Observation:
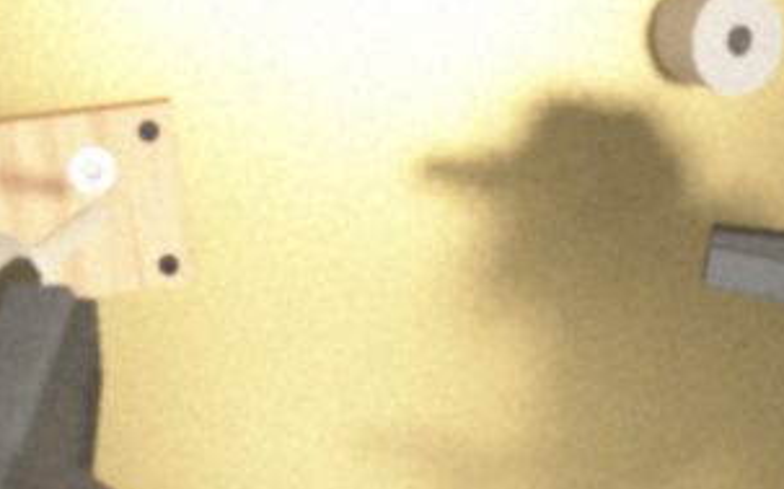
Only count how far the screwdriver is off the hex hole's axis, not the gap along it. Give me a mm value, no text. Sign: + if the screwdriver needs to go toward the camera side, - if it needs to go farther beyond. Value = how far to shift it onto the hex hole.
1

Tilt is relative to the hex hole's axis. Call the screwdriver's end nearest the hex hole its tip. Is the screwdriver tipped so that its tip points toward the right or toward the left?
Its tip points toward the right.

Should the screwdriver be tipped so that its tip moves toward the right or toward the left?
Its tip should move toward the left.

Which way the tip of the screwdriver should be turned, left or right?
It should be turned to the left.

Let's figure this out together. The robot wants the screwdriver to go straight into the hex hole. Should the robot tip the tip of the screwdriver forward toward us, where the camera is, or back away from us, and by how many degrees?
Forward toward us, 8 degrees.

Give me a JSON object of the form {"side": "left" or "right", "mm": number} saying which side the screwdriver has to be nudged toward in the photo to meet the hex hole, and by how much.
{"side": "left", "mm": 4}

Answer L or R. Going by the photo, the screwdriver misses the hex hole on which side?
R
